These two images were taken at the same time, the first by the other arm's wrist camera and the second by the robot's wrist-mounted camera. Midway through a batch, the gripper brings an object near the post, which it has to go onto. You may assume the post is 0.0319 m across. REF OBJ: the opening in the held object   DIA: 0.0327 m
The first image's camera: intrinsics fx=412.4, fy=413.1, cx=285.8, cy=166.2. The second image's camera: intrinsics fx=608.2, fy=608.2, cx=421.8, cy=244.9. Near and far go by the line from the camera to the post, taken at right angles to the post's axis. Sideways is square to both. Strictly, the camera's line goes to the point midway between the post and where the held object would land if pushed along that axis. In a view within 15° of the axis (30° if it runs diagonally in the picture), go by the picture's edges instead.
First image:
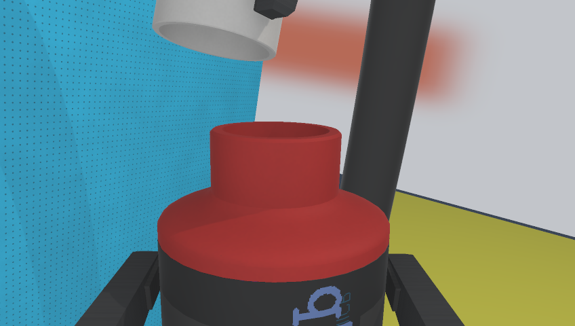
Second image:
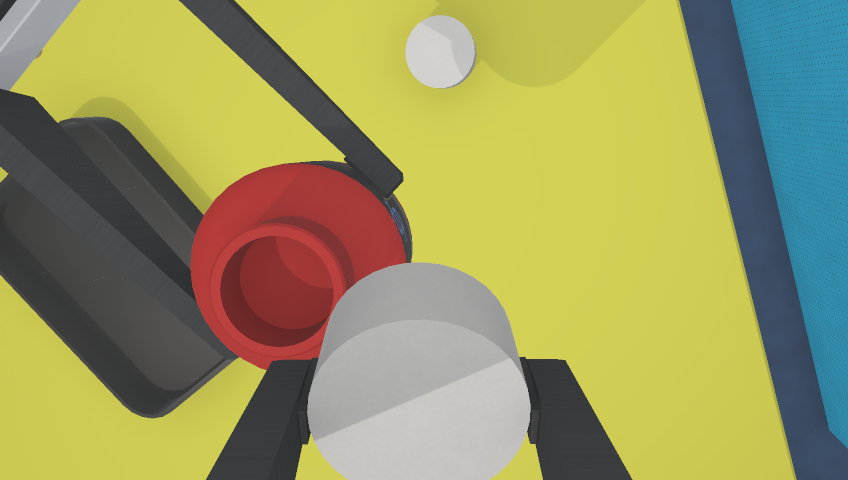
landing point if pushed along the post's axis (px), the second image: (421, 316)
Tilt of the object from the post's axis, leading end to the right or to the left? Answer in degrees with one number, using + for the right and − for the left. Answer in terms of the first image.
-10.3
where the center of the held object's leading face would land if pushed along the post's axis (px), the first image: (216, 115)
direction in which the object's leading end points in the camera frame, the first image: [-0.18, 0.98, 0.03]
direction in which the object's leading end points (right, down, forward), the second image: [-0.01, -0.40, 0.92]
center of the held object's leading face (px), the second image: (418, 346)
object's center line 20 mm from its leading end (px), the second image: (419, 412)
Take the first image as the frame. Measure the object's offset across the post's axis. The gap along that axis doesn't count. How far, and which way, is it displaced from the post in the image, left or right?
16 mm left
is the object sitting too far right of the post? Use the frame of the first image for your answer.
no
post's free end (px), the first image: (276, 129)
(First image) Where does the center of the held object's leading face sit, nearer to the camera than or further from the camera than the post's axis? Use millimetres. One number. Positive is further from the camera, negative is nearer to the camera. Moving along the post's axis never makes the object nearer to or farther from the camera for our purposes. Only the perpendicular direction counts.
29
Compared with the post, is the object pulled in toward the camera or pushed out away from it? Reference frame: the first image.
Pushed out
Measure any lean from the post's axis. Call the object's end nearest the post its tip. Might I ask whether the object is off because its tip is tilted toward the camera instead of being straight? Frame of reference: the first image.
Yes
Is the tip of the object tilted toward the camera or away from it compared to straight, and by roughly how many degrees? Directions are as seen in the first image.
Toward the camera, 10.2°
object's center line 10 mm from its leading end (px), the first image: (221, 10)
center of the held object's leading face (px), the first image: (215, 43)
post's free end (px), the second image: (276, 292)
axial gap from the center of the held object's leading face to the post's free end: 21 mm
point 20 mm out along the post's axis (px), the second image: (250, 315)
